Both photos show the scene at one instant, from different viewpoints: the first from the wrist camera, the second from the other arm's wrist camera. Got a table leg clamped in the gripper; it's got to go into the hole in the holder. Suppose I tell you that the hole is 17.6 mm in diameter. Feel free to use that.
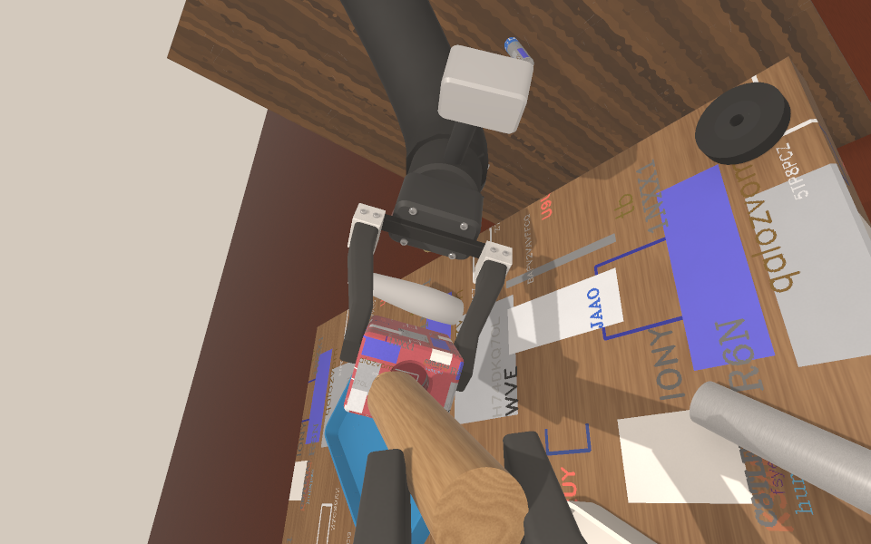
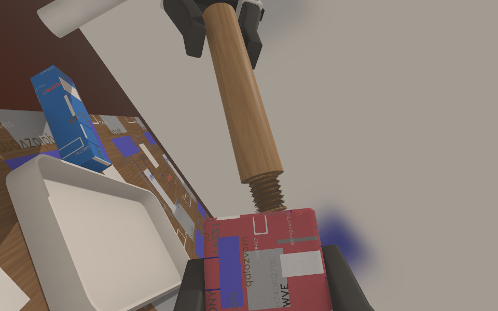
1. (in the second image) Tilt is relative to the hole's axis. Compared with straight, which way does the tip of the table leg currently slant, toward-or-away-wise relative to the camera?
Away from the camera

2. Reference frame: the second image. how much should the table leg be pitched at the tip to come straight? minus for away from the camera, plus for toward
+6°

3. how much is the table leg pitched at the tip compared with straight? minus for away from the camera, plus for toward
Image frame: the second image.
-6°

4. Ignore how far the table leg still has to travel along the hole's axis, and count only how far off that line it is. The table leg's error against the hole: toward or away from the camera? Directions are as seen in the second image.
Away

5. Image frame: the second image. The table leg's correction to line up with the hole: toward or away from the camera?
Toward

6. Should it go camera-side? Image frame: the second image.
Yes.

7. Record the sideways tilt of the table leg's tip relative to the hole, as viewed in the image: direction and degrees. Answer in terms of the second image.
Right, 8°

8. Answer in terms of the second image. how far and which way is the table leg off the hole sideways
8.5 mm right

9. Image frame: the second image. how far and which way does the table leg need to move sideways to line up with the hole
8.5 mm left

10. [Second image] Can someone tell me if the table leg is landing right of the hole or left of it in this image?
It's landing right of it.
